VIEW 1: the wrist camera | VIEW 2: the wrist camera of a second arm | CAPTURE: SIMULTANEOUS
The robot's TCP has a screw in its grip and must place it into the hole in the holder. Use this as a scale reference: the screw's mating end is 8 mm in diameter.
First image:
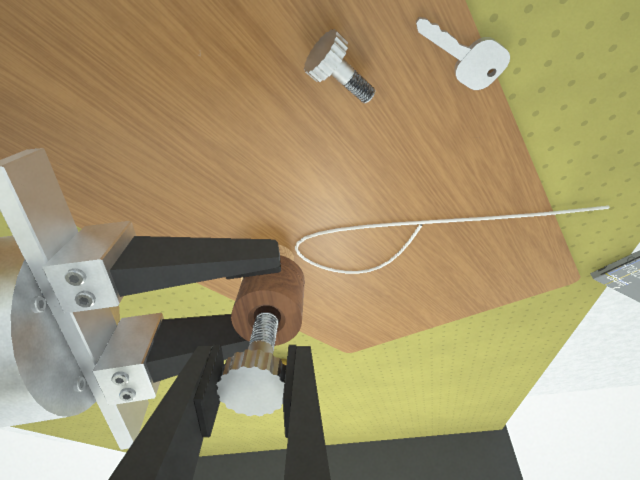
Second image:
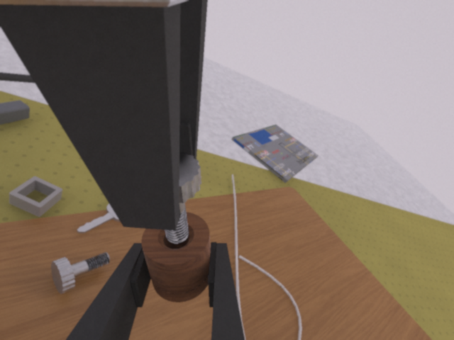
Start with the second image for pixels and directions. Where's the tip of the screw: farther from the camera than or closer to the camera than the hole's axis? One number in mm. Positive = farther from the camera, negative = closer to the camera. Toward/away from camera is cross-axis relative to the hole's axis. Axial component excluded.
-0.2
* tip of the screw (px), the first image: [266, 321]
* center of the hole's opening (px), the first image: [266, 319]
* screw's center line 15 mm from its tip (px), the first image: [260, 353]
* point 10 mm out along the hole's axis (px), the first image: [262, 340]
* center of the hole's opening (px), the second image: [176, 235]
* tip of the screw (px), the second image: [177, 235]
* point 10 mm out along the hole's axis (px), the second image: [172, 215]
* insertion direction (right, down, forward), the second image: [-0.01, 0.81, 0.58]
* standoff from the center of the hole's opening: 0.2 mm
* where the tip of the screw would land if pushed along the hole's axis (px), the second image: [177, 235]
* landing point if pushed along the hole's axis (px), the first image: [266, 320]
